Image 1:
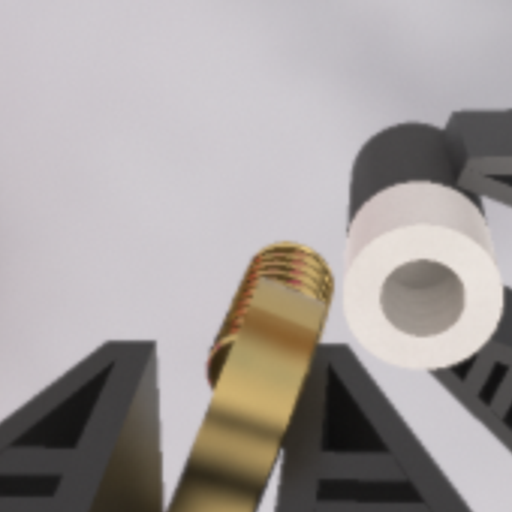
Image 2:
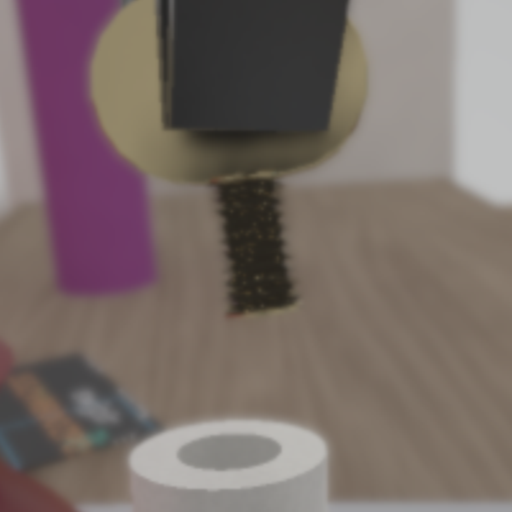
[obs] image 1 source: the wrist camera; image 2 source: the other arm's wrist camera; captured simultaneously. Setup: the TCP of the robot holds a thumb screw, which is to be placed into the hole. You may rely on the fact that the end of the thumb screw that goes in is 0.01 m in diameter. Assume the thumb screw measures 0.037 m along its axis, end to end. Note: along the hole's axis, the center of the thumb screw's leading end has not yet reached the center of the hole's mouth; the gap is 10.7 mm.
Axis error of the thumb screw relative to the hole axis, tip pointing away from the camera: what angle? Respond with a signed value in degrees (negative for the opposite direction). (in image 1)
-5
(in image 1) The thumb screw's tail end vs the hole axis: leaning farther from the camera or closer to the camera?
Farther
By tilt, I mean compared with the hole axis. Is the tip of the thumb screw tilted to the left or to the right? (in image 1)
The tip is tilted to the right.
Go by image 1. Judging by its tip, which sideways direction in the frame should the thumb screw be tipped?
Left
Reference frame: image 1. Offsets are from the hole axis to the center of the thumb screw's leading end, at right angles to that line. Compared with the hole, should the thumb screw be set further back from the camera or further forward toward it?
Further back
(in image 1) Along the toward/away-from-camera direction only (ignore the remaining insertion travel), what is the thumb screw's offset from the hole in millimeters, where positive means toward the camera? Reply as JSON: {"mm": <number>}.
{"mm": 8.1}
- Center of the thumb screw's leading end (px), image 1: (291, 279)
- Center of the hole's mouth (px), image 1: (422, 298)
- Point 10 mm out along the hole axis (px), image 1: (426, 346)
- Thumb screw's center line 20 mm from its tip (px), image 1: (244, 408)
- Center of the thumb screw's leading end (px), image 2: (264, 312)
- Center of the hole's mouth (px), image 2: (229, 450)
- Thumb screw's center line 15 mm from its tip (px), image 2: (246, 184)
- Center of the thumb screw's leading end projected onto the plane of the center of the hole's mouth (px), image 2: (266, 400)
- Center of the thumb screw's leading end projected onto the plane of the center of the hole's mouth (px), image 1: (298, 233)
